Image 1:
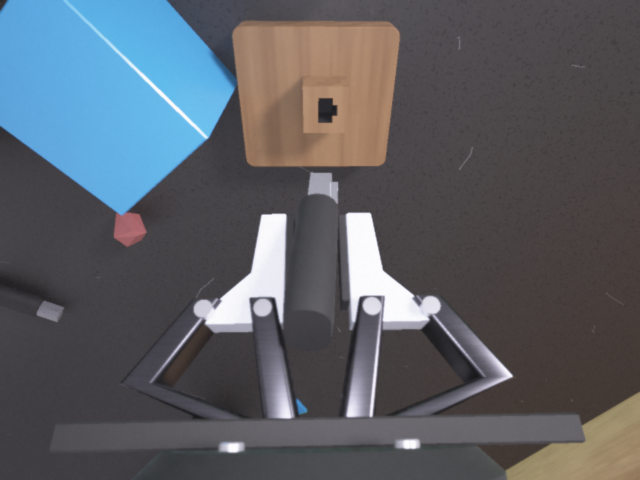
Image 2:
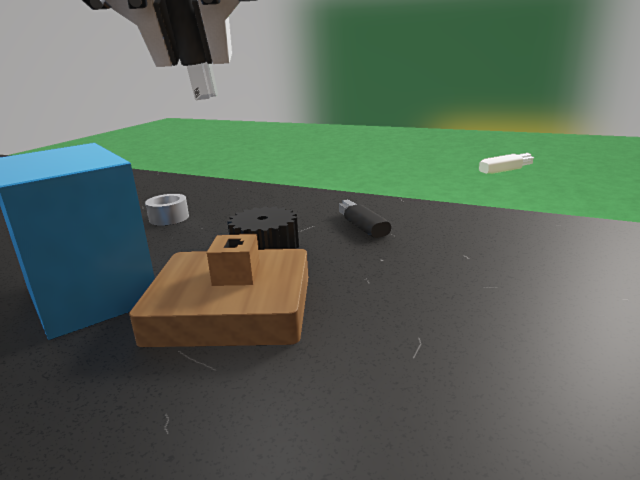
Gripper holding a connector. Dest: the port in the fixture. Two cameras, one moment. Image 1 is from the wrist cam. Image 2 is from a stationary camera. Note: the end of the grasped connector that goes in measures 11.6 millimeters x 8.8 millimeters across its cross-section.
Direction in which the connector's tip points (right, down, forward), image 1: [0.06, -0.69, 0.72]
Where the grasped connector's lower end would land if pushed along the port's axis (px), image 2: [225, 243]
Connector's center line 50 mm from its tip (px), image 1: [309, 308]
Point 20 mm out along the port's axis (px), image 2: [227, 206]
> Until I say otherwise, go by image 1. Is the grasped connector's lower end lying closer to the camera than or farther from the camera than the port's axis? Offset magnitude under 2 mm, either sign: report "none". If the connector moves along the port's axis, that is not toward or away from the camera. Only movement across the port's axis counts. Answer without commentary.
none
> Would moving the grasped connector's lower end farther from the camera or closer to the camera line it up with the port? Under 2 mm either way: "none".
none
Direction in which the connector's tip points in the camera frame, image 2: [0.13, 0.87, 0.48]
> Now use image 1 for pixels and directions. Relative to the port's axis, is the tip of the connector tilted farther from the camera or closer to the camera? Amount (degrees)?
Closer, 5°
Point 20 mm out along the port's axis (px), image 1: [326, 125]
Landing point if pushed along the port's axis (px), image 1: [318, 112]
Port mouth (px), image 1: [325, 110]
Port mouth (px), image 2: [232, 243]
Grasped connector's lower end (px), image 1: [321, 187]
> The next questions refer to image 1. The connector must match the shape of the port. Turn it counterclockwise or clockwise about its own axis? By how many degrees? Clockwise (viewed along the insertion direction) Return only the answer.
Clockwise, 1°
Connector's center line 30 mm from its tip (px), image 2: [188, 25]
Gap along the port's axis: 73 mm
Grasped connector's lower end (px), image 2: [205, 96]
